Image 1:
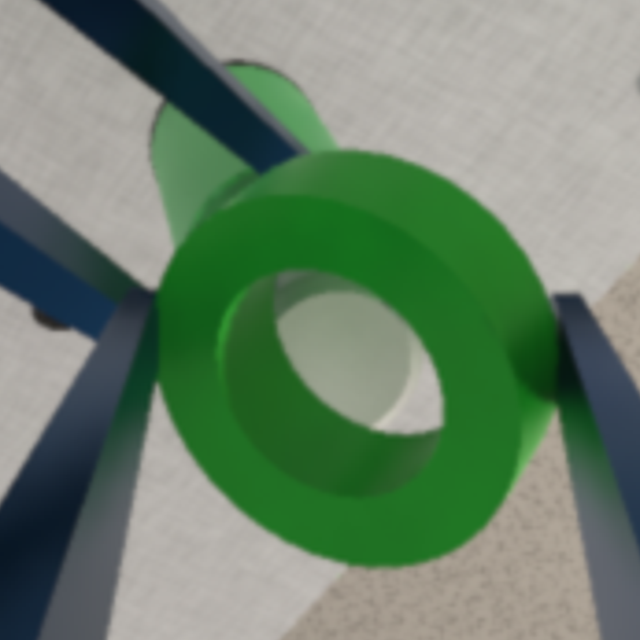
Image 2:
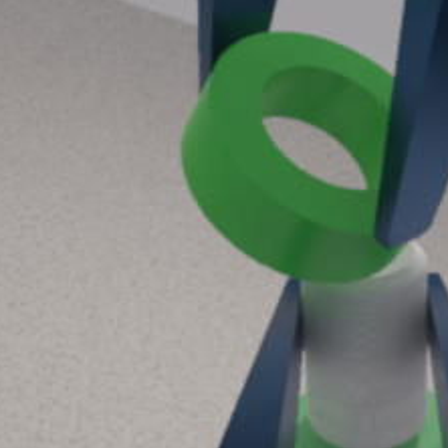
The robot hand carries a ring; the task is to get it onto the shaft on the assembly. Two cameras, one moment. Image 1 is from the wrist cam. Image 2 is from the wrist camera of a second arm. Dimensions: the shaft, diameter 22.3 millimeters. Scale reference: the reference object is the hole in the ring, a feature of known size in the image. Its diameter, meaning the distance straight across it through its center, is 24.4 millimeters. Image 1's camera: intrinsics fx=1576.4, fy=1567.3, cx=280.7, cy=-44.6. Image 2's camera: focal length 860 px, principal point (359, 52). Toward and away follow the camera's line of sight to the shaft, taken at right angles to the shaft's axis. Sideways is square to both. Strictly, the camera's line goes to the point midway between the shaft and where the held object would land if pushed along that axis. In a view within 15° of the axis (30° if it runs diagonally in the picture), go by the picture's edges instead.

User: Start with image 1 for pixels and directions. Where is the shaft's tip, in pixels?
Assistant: (335, 365)
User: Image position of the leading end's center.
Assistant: (377, 327)
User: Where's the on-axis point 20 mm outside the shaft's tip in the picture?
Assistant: (370, 445)
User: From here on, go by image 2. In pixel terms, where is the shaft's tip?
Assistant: (362, 250)
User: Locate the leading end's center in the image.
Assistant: (300, 175)
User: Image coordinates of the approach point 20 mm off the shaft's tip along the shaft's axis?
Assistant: (359, 143)
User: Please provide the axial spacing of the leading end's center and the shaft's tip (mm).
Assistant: 17.7 mm
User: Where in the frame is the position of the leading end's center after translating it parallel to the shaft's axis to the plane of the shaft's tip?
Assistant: (305, 273)
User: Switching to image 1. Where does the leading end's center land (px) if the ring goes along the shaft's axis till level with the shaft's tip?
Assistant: (345, 267)
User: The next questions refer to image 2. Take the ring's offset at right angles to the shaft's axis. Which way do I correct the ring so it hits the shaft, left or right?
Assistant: right
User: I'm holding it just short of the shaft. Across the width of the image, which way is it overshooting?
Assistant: To the left.
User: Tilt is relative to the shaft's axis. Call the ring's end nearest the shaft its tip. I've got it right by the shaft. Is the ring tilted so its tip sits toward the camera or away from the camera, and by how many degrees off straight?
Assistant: Tip away from the camera, 25°
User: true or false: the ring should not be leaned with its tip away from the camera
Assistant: true
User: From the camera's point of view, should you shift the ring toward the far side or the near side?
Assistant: The far side
